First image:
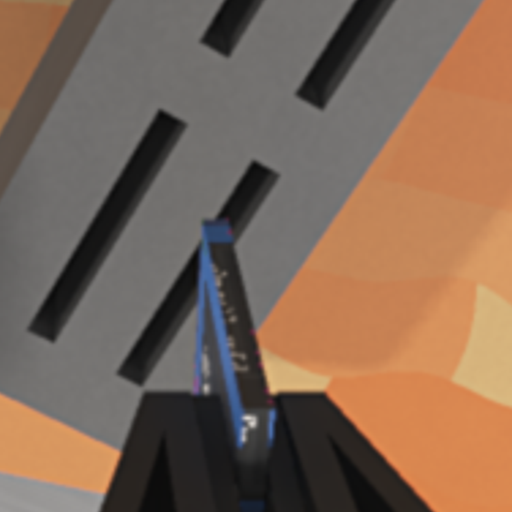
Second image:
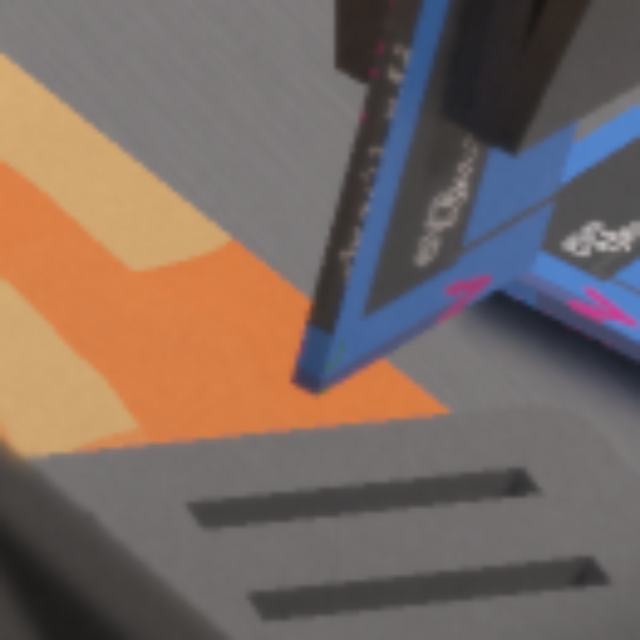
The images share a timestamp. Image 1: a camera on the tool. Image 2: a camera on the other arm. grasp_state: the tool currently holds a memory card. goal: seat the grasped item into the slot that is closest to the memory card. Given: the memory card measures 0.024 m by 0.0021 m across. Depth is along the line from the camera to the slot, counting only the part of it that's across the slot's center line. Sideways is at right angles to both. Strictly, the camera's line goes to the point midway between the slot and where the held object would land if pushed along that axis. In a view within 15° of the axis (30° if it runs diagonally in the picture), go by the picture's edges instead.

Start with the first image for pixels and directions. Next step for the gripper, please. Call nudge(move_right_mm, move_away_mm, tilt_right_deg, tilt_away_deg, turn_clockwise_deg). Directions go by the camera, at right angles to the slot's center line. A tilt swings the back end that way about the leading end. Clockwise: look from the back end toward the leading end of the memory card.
nudge(-0.2, 0.0, -1, 0, 29)
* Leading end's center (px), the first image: [207, 349]
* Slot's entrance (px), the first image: [195, 277]
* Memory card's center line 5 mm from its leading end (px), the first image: [212, 377]
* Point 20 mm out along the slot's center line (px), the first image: [209, 378]
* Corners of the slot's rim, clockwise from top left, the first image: [252, 159], [281, 174], [141, 387], [114, 374]
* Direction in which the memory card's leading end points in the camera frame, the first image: [0.00, -0.51, 0.86]
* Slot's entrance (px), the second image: [364, 498]
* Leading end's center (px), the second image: [414, 325]
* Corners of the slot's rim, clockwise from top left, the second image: [184, 502], [522, 467], [543, 494], [202, 530]
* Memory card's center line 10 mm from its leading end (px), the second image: [449, 200]
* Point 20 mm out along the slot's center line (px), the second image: [436, 263]
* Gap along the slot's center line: 0.015 m
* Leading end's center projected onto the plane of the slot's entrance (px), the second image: [361, 497]
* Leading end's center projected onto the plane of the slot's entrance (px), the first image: [197, 277]
